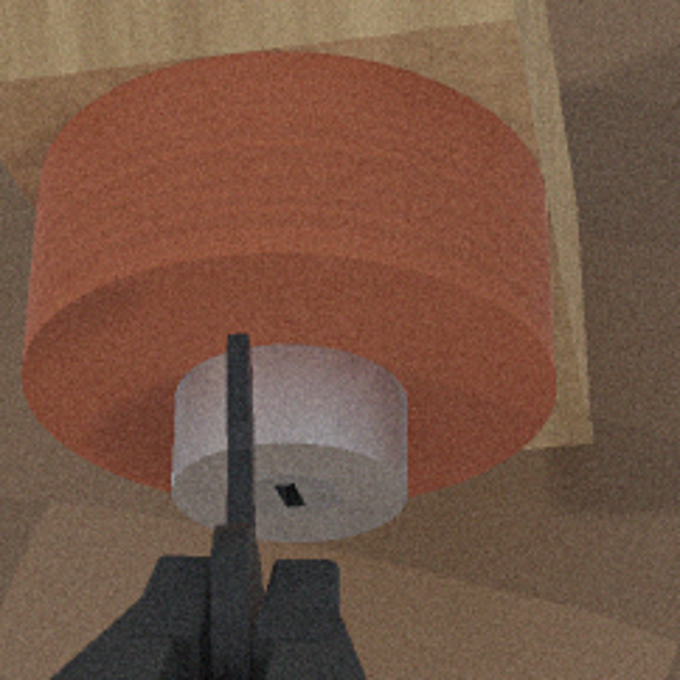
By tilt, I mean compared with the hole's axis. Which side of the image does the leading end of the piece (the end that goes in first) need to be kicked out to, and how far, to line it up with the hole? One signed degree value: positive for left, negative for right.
-2°
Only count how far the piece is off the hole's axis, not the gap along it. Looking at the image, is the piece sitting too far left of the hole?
Yes
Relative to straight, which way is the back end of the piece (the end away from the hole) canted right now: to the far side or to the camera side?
Camera side
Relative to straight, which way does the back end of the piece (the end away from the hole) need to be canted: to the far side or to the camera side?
Far side
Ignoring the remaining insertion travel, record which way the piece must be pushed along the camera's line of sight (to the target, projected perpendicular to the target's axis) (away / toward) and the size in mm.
Away, 39 mm
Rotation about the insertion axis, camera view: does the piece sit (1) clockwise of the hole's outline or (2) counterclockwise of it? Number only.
1
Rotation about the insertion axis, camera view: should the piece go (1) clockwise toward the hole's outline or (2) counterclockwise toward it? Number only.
2
